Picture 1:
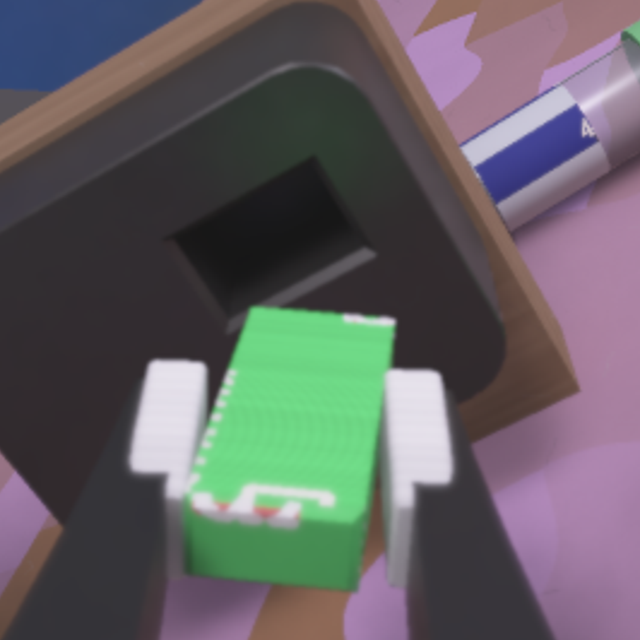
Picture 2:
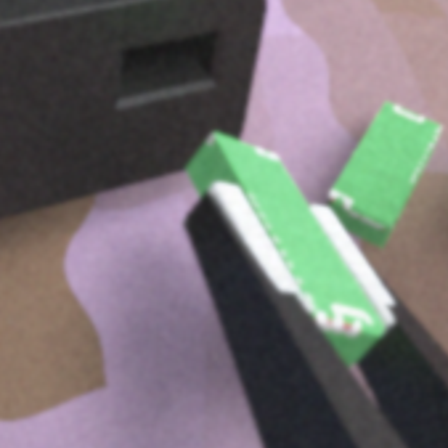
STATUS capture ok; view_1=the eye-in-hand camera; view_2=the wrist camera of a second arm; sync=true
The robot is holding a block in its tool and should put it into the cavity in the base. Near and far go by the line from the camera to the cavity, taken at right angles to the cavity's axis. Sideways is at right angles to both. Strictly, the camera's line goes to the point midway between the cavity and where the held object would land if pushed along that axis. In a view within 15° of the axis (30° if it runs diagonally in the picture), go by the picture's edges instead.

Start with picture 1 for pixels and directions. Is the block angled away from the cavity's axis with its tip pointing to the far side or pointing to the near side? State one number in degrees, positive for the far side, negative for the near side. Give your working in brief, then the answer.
If it were straight, the block would be seen about 28° from end-on
It's seen about 26° from end-on
Its back end leans 28 - 26 = 2° to the near side, so its tip points to the far side
Answer: 2
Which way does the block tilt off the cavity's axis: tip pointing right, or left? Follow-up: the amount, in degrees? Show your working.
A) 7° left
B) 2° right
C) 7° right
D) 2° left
Tip at (322, 346)
30 mm back along its center line: (289, 475)
If it were straight, that would be at (323, 487)
The difference has a component of 34.2 px left
At about 9.97 px/mm, that's 34.2 / 9.97 = 3.4 mm
Its back end leans asin(3.4 / 30) = 7° that way, so its tip points right
Answer: C
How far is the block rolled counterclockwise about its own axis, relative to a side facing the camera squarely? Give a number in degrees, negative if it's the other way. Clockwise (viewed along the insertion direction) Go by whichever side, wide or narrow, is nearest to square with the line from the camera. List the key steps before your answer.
Across its tip, its midline runs from (260, 340) to (383, 351)
Square to the camera, that would run from (262, 330) to (381, 361)
So it's rolled about 10° counterclockwise
Answer: 10
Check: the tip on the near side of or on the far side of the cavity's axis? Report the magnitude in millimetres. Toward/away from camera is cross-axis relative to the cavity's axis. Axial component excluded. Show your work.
Picture 1: tip at (322, 346), cavity at (269, 247)
Picture 2: tip at (229, 158), cavity at (170, 69)
Let g be the gap along the axis, d the offset away from picture 1's camera, and s the offset to the right in picture 1
s ≈ 6.9 mm
In picture 1 it looks 11.1 mm out along the axis: 0.42 g + 0.91 d - 0.04 s = 11.1
In picture 2 it looks 20.6 mm out along the axis: 0.75 g + 0.34 d + 0.57 s = 20.6
Solving: g = 20.9 mm, d = 2.8 mm
Answer: Far side, 2.8 mm
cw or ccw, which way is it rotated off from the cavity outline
cw
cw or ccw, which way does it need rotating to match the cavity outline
ccw
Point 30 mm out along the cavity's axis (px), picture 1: (261, 359)
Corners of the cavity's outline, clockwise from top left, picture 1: (172, 243), (311, 166), (365, 251), (229, 324)
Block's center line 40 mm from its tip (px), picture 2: (325, 327)
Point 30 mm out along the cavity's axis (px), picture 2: (234, 176)
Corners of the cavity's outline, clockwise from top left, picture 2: (124, 53), (220, 34), (212, 83), (120, 104)
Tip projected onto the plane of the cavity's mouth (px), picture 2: (186, 86)
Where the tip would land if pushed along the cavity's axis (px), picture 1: (321, 269)
